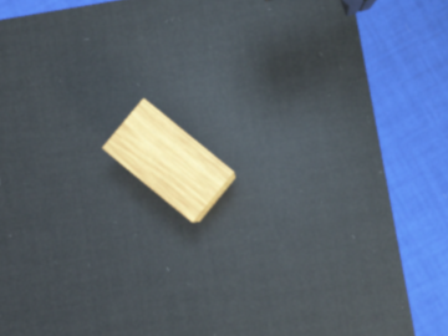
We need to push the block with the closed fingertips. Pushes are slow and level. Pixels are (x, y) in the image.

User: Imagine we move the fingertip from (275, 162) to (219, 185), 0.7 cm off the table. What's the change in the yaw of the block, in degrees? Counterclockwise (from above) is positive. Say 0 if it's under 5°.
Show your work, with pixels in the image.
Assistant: In the image, it goes mostly left.
The center of mass is at (173, 163). Projected to the push's height, it's at (177, 166).
The push's line passes below the center of mass.
Pushing left, below the center of mass, turns it clockwise.
Answer: -28
